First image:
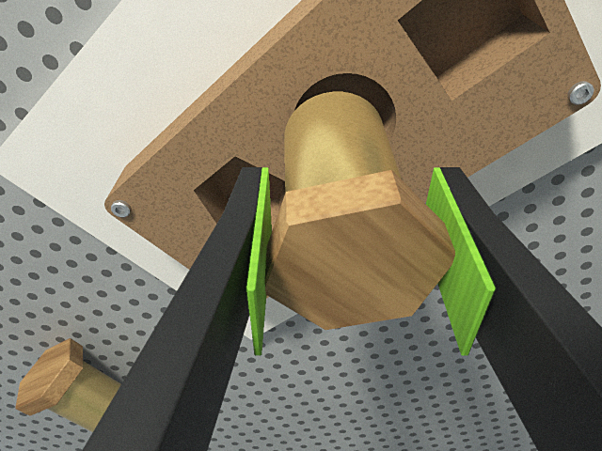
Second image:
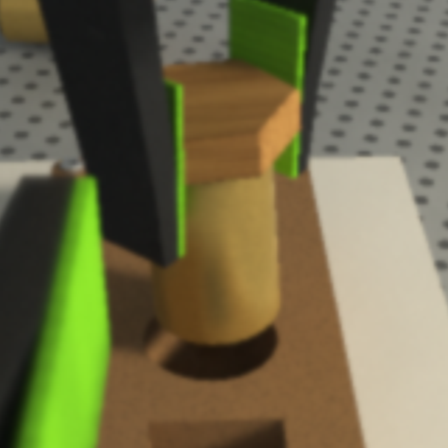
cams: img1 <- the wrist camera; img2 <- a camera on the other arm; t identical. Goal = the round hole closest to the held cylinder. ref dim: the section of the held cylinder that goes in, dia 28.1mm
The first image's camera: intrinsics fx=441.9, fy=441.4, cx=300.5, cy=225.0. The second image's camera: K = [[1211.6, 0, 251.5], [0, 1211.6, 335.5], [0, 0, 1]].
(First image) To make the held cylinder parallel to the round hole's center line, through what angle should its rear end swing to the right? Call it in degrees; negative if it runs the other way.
-1
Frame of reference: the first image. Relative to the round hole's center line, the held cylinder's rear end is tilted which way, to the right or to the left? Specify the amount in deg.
Right, 1°
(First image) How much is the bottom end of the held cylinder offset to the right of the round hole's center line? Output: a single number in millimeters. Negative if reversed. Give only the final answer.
-3
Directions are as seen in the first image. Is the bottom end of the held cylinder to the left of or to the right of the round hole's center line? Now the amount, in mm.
Left, 3 mm
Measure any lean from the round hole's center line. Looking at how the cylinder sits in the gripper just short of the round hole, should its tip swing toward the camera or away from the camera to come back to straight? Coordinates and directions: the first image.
Its tip should swing 4° away from the camera.
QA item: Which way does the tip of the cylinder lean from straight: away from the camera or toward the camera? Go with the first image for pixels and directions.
The tip leans 4° toward the camera.
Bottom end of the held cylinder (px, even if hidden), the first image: (333, 134)
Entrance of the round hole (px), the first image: (343, 124)
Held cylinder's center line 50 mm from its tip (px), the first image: (355, 264)
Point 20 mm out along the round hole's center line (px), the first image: (349, 159)
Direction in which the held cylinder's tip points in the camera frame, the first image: [-0.04, -0.68, 0.73]
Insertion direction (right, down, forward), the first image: [0.00, -0.63, 0.78]
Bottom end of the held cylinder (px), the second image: (218, 312)
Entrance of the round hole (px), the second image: (210, 337)
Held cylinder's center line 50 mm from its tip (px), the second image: (200, 112)
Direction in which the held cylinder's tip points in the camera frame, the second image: [0.06, 0.79, 0.61]
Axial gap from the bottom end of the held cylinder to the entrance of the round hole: 5 mm
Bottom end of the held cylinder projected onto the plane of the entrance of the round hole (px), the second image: (218, 329)
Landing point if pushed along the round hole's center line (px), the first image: (332, 126)
